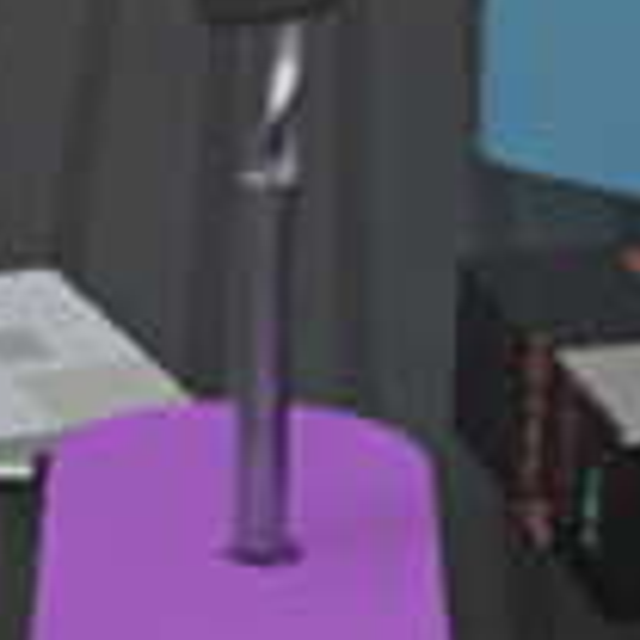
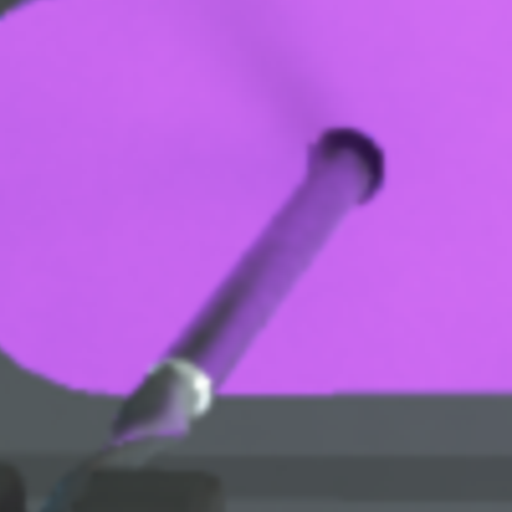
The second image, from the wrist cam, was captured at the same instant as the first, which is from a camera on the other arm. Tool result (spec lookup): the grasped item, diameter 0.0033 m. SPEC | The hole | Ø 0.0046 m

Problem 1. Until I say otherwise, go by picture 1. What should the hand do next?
It's lined up and straight, so guide it straight in.
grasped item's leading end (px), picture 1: (259,548)
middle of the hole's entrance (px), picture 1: (264,551)
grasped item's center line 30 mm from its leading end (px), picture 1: (273,98)
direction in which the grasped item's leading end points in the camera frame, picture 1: [-0.04, 0.92, 0.40]
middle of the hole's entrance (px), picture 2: (344,166)
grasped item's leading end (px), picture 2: (343,172)
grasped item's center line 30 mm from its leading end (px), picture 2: (133,446)
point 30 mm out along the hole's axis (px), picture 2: (133,438)
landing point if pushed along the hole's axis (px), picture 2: (344,171)
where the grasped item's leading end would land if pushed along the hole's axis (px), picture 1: (259,551)
